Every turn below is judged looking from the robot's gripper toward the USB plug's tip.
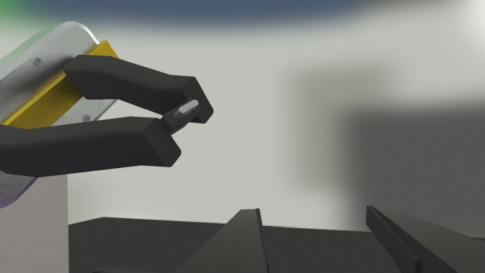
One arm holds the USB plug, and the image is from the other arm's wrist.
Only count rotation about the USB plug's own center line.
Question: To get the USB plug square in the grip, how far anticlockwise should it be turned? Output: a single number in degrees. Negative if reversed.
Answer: -17

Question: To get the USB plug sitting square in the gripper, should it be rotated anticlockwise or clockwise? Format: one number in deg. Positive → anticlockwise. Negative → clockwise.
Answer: -17
